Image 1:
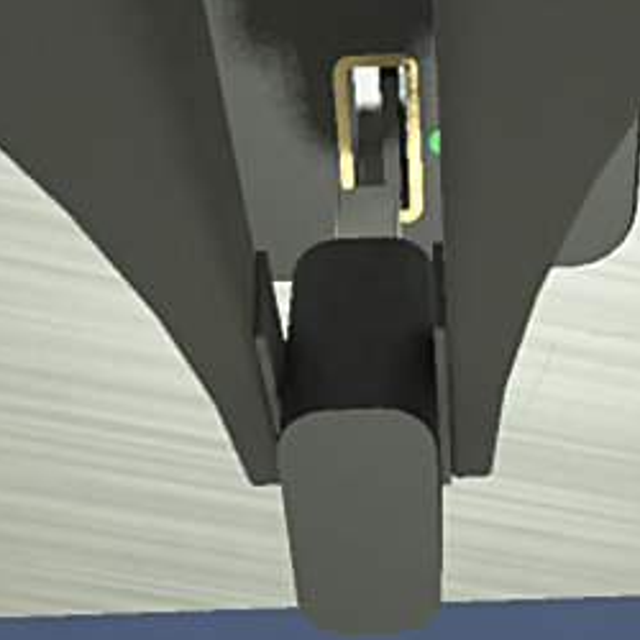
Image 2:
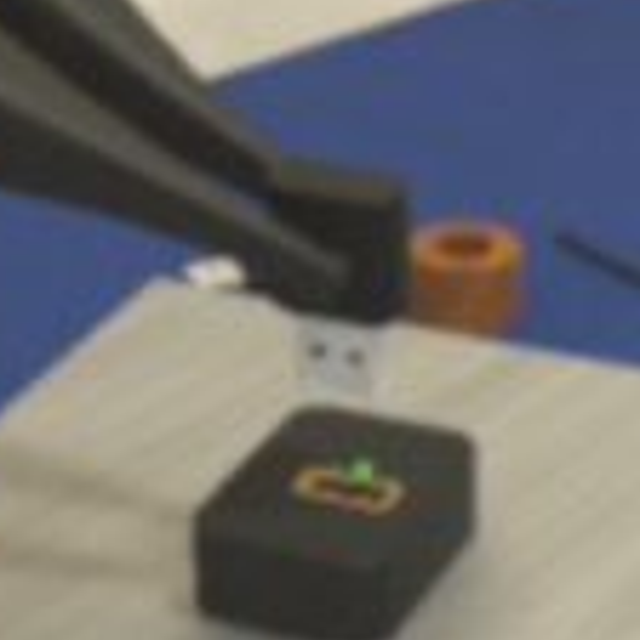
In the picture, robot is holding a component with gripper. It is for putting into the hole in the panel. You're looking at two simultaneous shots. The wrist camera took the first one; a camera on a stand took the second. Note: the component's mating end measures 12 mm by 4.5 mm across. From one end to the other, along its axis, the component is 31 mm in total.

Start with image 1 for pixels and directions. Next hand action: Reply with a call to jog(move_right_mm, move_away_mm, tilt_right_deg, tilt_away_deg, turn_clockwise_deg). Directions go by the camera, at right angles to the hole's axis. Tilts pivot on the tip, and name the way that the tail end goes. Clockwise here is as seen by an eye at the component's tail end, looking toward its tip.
jog(0.1, 0.0, 0, 0, 0)
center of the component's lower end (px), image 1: [373, 259]
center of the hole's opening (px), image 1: [379, 142]
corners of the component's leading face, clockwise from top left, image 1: [338, 186], [399, 183], [406, 327], [350, 330]
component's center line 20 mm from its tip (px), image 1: [367, 424]
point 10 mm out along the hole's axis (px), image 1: [377, 208]
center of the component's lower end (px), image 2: [344, 383]
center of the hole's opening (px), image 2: [348, 488]
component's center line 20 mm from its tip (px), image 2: [339, 254]
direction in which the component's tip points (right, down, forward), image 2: [-0.04, 0.86, 0.51]
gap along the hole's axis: 17.2 mm
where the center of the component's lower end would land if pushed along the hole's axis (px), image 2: [347, 488]
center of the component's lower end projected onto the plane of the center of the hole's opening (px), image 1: [377, 142]

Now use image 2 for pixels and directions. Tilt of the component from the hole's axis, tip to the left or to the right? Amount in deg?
0°

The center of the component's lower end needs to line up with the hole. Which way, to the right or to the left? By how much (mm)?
right, 0.1 mm
